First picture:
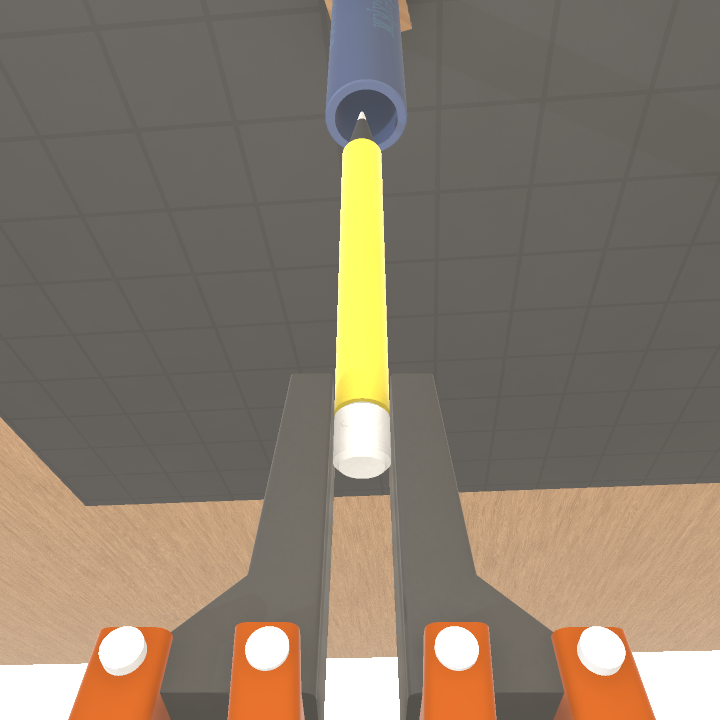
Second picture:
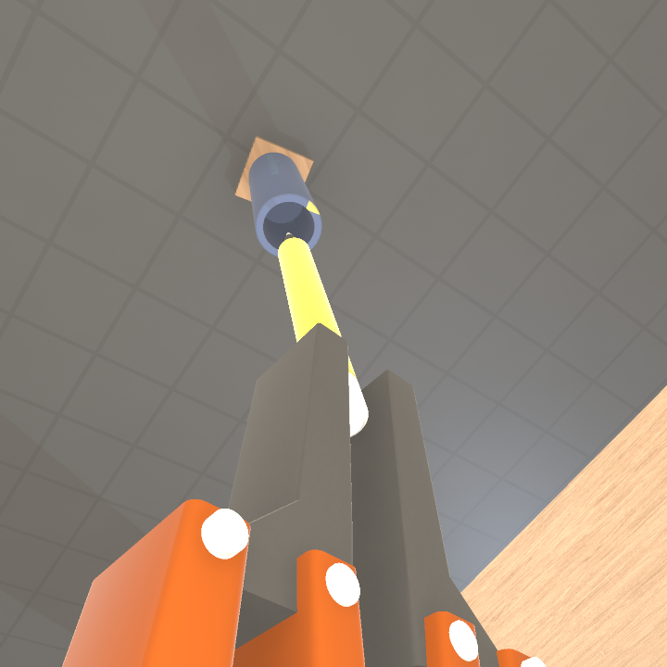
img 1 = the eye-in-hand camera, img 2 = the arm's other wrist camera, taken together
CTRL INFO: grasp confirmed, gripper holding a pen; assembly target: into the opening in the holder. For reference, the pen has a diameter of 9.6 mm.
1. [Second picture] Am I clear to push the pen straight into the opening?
Yes. It's lined up and straight, so push it straight in.
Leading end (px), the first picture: [361, 113]
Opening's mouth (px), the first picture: [366, 119]
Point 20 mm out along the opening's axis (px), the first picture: [366, 164]
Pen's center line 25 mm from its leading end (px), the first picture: [361, 170]
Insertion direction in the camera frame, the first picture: [0.00, -0.79, 0.62]
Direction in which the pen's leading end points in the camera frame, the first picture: [0.00, -0.79, 0.62]
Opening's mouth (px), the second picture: [288, 227]
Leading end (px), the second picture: [288, 233]
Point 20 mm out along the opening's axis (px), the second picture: [295, 247]
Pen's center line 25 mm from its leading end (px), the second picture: [296, 260]
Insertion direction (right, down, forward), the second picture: [-0.16, -0.45, 0.88]
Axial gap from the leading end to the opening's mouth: 0.2 mm
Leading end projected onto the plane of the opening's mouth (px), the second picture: [288, 233]
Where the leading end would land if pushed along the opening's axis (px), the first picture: [361, 113]
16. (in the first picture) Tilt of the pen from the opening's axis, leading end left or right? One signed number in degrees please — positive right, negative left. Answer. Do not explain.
0
